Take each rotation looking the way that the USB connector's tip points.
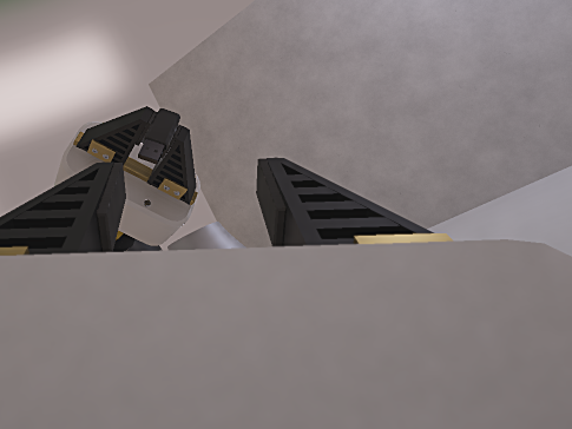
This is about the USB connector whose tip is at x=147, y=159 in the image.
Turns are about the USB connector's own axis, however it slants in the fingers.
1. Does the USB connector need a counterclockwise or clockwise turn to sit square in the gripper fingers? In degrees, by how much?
15° counterclockwise
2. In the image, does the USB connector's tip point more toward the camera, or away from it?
Toward
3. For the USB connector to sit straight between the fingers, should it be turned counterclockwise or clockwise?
Counterclockwise
